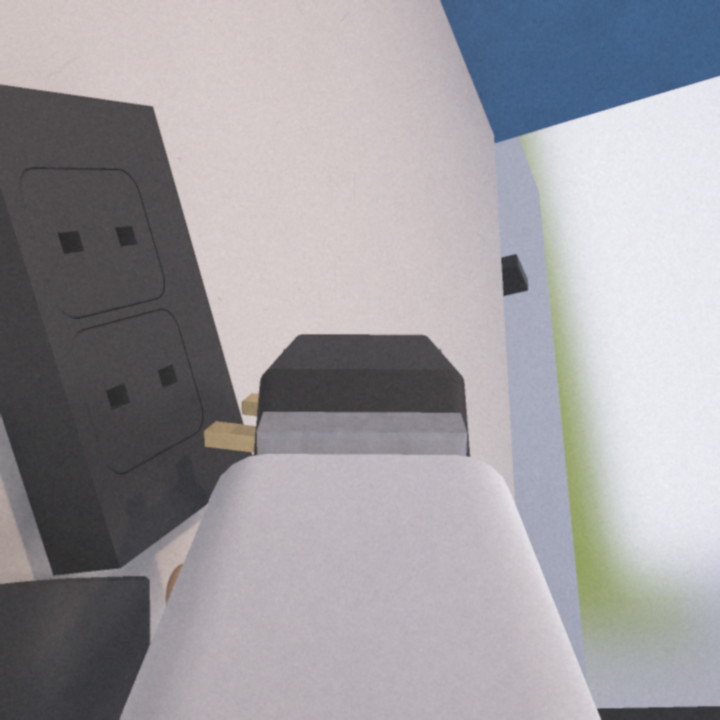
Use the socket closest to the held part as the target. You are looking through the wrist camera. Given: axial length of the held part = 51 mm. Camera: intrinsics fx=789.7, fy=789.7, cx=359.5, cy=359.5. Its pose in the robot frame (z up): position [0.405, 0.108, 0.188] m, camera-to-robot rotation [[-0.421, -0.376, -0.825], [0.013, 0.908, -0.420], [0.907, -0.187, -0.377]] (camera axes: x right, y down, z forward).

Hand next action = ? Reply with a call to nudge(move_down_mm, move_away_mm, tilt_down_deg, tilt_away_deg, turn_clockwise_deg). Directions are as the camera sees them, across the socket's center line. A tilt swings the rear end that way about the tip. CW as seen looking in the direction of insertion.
nudge(-12.4, -2.0, -16, -7, 4)
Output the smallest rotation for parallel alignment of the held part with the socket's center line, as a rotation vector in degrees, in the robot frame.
[11, 13, 0]
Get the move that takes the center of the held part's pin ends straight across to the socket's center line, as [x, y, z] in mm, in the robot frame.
[7.3, -10.2, 0.0]
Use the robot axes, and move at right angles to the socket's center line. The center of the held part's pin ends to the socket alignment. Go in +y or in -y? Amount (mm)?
-y, 10.2 mm
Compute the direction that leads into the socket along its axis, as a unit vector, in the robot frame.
[0.00, 0.00, -1.00]
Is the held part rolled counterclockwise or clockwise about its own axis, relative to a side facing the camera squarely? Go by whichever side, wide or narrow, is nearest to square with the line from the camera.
Counterclockwise
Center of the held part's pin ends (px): (228, 417)
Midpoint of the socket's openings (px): (144, 385)
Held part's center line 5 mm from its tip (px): (246, 419)
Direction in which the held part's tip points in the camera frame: [-0.96, -0.08, 0.26]
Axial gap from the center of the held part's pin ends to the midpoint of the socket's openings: 21.9 mm
